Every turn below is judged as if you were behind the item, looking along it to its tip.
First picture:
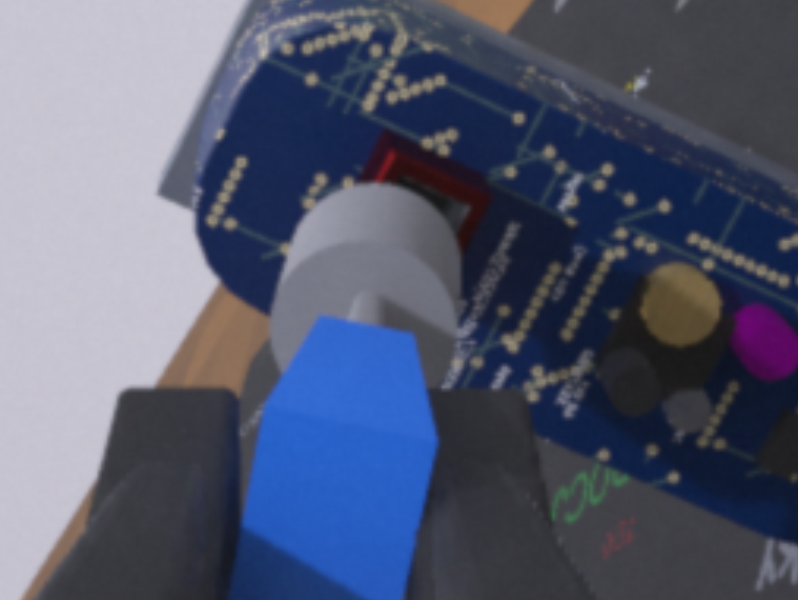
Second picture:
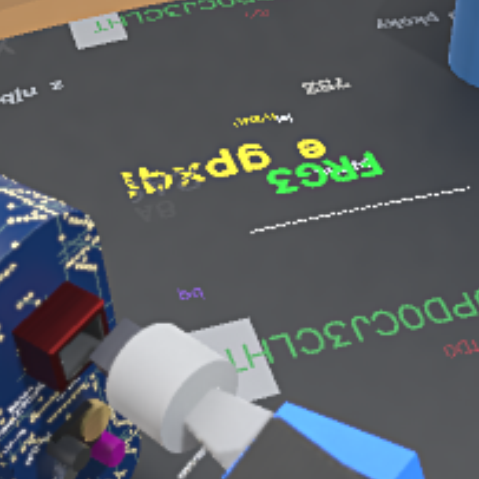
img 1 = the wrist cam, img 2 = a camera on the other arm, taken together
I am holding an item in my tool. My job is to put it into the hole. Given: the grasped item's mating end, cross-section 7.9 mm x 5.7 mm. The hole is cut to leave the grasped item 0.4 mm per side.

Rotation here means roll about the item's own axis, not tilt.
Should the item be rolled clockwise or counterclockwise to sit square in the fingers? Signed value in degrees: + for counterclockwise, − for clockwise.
10
